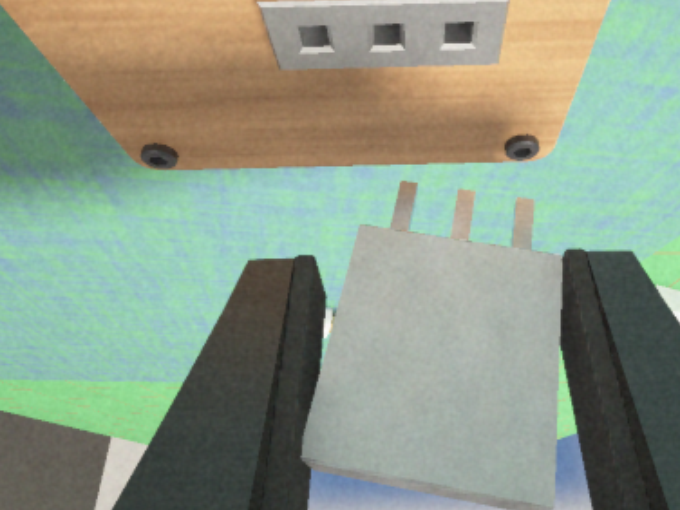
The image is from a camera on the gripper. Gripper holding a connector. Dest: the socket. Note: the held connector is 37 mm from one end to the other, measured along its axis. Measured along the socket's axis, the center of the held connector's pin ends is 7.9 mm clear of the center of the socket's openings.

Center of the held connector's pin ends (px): (466, 194)
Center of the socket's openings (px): (386, 37)
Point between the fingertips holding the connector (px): (438, 272)
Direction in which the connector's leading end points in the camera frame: [0.18, -0.83, 0.53]
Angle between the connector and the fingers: 13°
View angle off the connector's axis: 57°
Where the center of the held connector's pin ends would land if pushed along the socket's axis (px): (462, 147)
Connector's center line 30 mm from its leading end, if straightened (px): (484, 429)

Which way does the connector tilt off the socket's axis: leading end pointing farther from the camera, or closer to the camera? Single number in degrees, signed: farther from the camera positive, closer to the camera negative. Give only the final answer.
+4

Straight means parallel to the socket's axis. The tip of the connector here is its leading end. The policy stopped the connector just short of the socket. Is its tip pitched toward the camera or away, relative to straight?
Its tip is pitched away from the camera.

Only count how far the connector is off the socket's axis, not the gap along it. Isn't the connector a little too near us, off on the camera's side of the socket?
No
